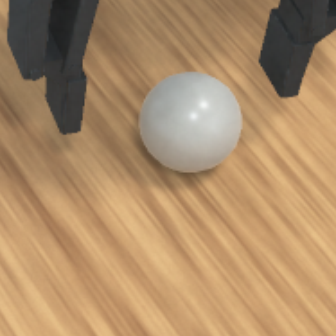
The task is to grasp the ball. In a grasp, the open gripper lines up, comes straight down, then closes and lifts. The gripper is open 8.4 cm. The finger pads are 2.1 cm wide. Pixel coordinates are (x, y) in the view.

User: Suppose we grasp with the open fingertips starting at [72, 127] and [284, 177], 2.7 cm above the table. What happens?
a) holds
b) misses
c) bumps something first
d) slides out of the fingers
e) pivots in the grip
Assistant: d
